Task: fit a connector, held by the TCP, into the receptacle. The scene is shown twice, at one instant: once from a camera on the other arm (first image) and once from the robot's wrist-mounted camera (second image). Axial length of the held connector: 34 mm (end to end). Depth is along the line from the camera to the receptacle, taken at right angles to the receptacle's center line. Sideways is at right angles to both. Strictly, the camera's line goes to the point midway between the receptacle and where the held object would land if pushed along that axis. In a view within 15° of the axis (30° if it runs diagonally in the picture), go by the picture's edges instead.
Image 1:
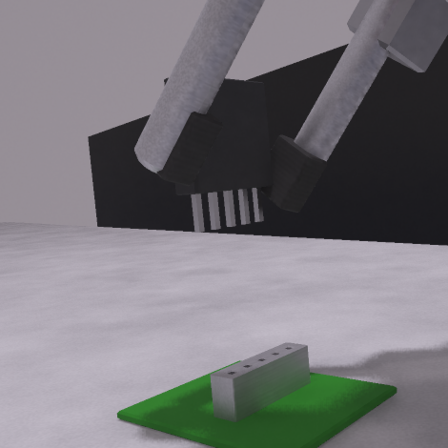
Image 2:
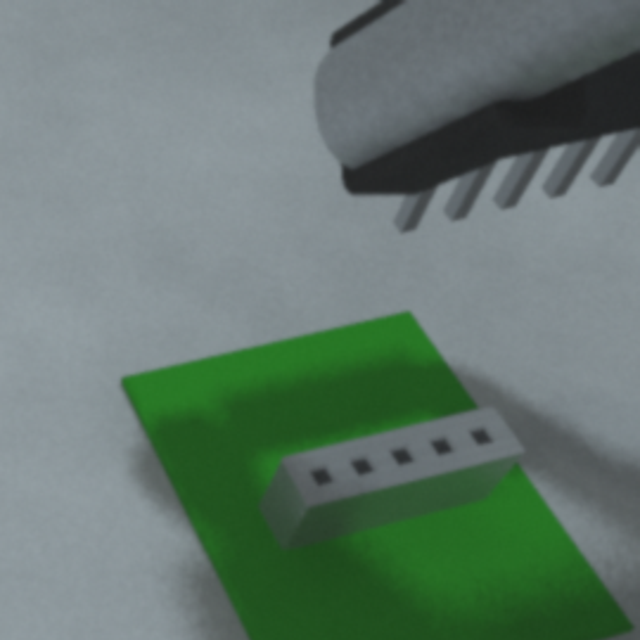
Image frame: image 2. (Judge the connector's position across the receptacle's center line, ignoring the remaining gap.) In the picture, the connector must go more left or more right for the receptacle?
More right
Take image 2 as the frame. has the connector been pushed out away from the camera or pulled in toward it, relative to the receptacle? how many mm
pushed out away from the camera, 4 mm
